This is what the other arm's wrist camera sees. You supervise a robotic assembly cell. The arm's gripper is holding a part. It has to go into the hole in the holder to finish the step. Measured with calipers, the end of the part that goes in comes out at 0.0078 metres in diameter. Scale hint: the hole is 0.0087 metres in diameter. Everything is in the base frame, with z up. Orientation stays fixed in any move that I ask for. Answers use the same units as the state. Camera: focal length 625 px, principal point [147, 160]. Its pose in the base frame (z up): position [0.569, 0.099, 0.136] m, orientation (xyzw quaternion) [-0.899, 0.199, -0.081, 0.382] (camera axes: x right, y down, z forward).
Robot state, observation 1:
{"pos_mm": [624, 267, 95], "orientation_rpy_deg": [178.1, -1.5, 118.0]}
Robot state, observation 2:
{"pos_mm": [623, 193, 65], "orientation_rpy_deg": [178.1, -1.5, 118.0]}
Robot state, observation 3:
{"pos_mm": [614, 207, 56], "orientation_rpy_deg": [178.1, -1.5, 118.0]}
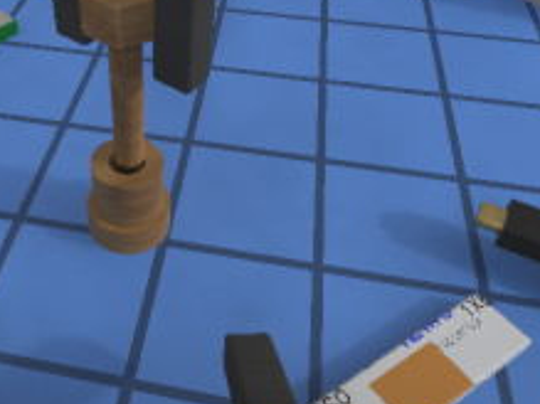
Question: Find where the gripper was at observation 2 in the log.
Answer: [623, 193, 65]

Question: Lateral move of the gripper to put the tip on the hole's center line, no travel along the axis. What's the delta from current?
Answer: [-1, -1, 0]
